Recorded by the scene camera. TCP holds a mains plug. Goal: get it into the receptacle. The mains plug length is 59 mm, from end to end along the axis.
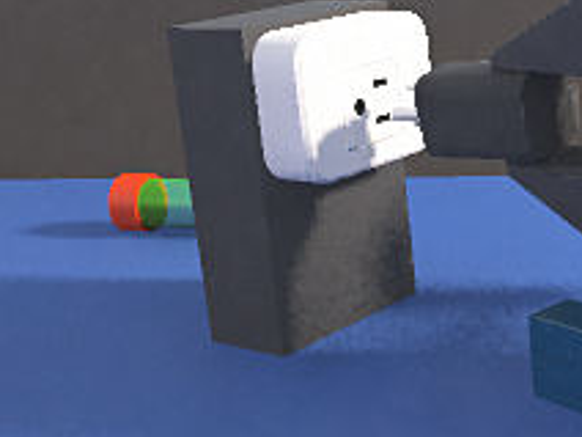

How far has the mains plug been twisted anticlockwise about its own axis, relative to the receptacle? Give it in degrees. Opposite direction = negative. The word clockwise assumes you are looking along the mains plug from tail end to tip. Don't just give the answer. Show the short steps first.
Across its tip, its midline runs from [400, 88] to [409, 128]
Matched to the receptacle, that would run from [402, 87] to [407, 128]
So it's rolled about 7° anticlockwise
Answer: +7

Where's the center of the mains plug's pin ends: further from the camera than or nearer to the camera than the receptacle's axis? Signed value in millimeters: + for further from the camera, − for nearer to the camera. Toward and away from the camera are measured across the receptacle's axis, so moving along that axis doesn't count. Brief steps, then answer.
Tip at [405, 108], receptacle at [371, 103]
Gap along the axis ≈ 15.6 mm
Pushed straight in, it lands at [370, 106]
Its miss has a component of 0.7 px nearer to the camera
Scale that way ≈ 1.93 px/mm
Offset = 0.7 / 1.93 = 0.4 mm
Answer: -0.4

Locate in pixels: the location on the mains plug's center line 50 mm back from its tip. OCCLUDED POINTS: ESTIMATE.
[525, 110]

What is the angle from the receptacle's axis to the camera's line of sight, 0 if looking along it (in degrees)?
48°

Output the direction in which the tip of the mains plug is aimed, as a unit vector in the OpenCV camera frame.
[-0.80, -0.05, 0.59]

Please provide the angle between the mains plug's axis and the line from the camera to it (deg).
49°

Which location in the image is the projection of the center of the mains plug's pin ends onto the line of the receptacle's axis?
[405, 105]
